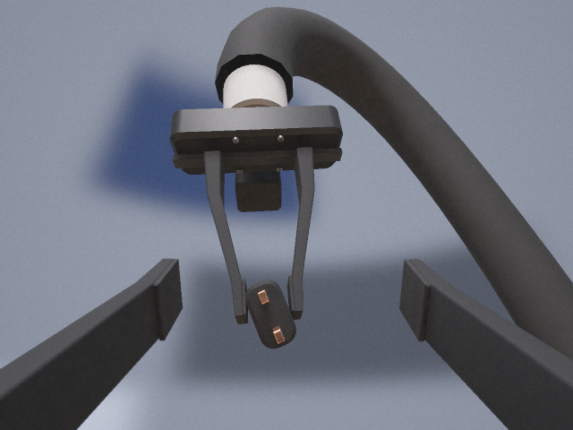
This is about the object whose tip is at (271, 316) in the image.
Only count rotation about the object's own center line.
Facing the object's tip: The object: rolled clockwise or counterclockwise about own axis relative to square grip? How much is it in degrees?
Counterclockwise, 19 deg
